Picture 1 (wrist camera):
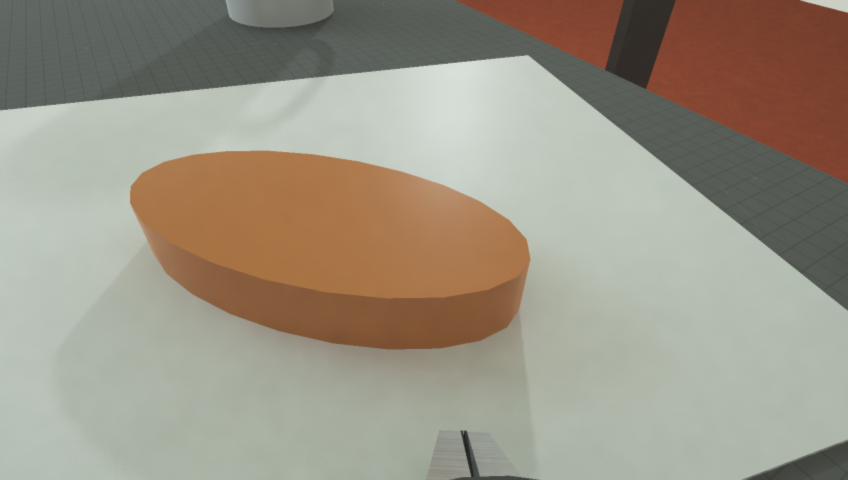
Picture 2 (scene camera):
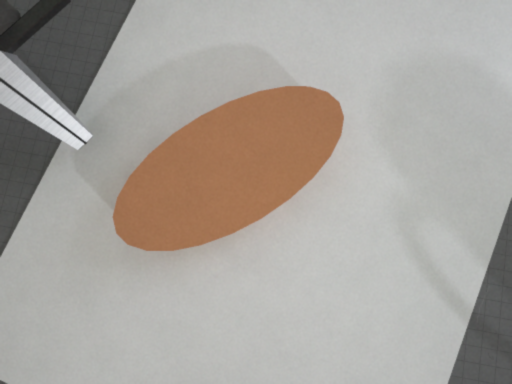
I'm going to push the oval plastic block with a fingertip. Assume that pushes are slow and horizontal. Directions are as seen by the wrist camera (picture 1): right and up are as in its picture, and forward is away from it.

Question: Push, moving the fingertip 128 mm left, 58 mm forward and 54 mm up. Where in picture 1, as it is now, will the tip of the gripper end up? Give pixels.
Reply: [109, 236]

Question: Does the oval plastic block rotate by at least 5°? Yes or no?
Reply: No

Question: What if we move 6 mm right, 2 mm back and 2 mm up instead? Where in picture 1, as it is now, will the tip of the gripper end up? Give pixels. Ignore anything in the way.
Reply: [486, 440]

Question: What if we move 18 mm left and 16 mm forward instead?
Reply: [395, 423]
